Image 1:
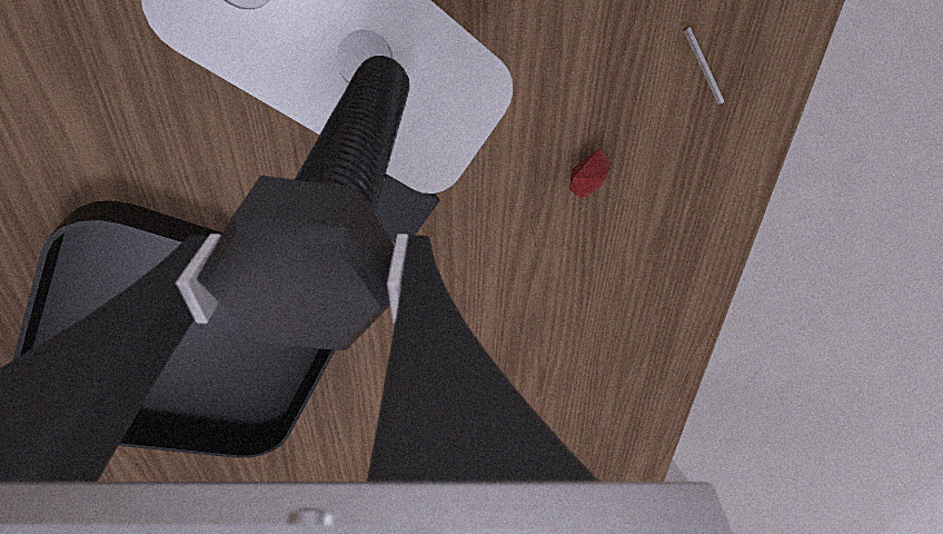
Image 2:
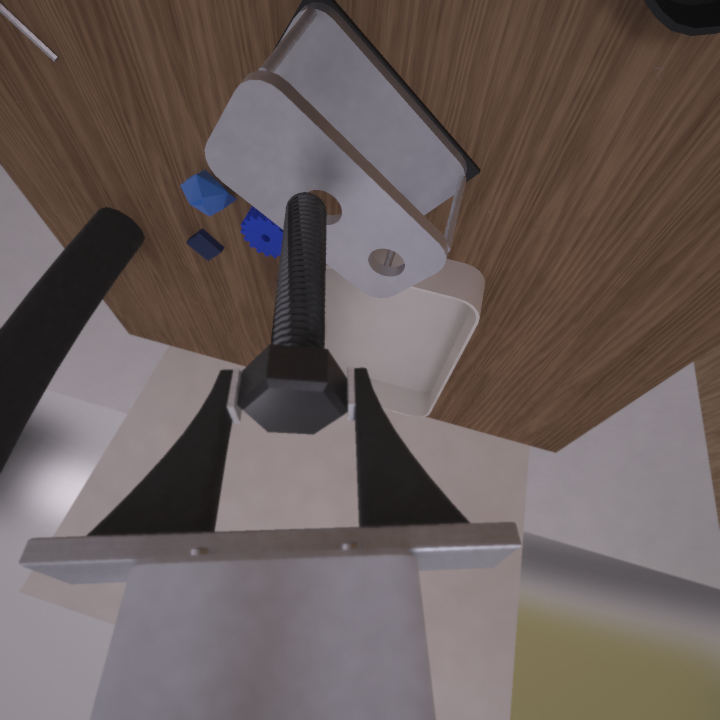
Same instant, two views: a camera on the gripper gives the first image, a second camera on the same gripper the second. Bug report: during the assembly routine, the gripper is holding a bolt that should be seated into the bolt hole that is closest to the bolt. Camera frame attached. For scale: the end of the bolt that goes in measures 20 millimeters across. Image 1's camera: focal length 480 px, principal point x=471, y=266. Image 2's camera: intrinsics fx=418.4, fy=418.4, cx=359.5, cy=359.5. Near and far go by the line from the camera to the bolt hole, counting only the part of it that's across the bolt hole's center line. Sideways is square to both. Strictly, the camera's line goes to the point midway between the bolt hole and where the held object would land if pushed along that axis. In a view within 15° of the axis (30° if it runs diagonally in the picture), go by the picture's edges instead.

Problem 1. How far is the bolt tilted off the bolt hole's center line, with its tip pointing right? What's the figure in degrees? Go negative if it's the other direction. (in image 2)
-13
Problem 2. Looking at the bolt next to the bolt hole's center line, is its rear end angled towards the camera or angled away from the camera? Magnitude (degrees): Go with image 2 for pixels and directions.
Towards, 14°
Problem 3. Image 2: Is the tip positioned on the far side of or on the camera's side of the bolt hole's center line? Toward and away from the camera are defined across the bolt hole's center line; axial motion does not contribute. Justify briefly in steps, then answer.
Tip at x=306, y=209, bolt hole at x=322, y=208
Gap along the axis ≈ 10.3 mm
Pushed straight in, it lands at x=313, y=196
Its miss has a component of 5.6 px towards the camera
Scale that way ≈ 1.5 px/mm
Offset = 5.6 / 1.5 = 3.7 mm
=> Camera's side
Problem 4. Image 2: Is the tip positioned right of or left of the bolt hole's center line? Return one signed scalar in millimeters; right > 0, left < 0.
-6.4
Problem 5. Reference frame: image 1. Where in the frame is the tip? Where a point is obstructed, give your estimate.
x=383, y=82
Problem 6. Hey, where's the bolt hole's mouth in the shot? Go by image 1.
x=365, y=60
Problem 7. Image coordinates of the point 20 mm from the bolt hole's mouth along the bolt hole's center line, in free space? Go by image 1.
x=372, y=70
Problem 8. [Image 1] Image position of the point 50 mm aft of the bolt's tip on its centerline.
x=358, y=142
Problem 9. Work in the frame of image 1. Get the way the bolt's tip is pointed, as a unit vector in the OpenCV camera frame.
[0.00, -0.64, 0.77]
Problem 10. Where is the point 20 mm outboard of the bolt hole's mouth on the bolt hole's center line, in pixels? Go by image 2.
x=309, y=234
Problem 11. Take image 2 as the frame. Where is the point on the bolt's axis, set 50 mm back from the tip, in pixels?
x=302, y=278
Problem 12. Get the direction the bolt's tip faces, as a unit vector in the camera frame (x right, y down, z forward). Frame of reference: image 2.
[-0.04, -0.79, 0.61]
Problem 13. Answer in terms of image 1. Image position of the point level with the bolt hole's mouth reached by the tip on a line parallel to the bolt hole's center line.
x=378, y=77
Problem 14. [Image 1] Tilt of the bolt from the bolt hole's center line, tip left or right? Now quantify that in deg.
Right, 17°
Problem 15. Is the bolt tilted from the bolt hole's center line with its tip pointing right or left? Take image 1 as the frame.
Right
